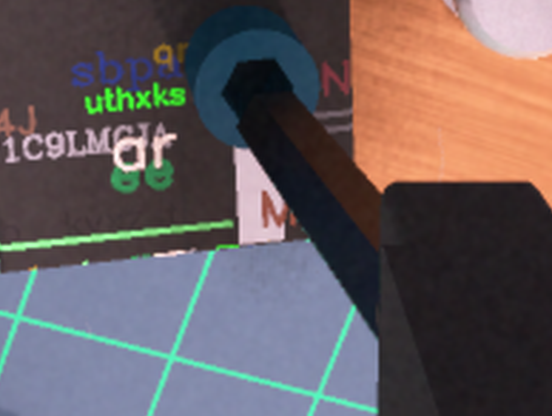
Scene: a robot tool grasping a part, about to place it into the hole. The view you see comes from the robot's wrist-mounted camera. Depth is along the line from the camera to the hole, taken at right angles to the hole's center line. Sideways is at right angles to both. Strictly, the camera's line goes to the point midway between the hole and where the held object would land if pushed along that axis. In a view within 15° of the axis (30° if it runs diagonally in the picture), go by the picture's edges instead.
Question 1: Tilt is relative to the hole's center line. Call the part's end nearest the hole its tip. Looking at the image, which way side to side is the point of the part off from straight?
Left
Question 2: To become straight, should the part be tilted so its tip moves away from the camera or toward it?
It should be tilted so its tip moves away from the camera.
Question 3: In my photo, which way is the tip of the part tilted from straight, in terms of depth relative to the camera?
Toward the camera
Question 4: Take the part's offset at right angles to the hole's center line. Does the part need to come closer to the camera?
Yes.
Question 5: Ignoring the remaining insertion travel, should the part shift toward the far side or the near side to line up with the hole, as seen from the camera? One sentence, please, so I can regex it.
It should shift toward the near side.
